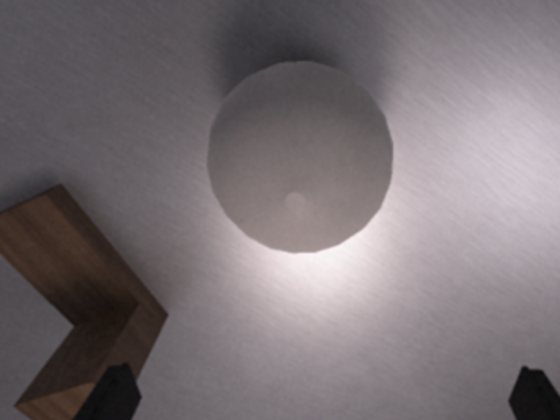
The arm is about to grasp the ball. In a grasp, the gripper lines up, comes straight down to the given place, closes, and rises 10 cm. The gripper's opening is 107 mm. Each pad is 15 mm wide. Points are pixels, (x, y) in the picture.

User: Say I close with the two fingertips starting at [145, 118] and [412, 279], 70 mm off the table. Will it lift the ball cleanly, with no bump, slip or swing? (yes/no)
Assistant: no
